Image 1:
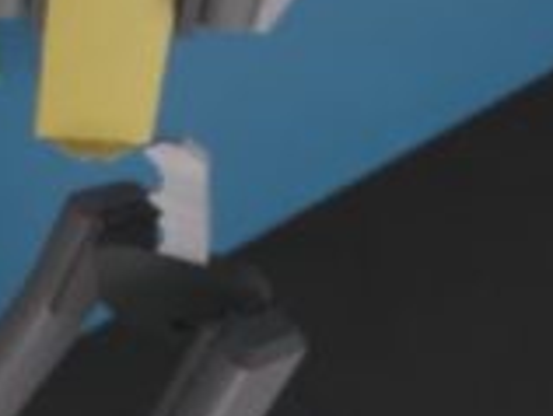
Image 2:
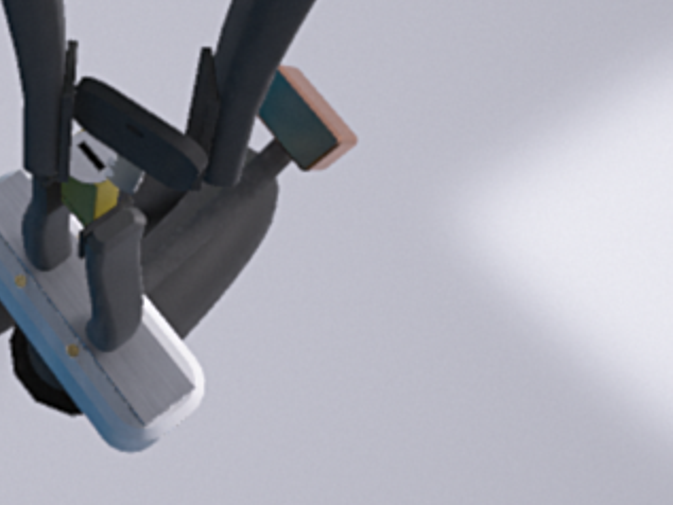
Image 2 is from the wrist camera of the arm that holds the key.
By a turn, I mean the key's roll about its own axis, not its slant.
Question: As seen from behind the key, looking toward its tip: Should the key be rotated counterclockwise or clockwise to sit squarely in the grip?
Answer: Counterclockwise
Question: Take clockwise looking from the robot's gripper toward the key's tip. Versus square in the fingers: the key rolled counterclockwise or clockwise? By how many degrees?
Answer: Clockwise, 31°
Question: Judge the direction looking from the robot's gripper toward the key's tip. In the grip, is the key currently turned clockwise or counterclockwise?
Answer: Clockwise
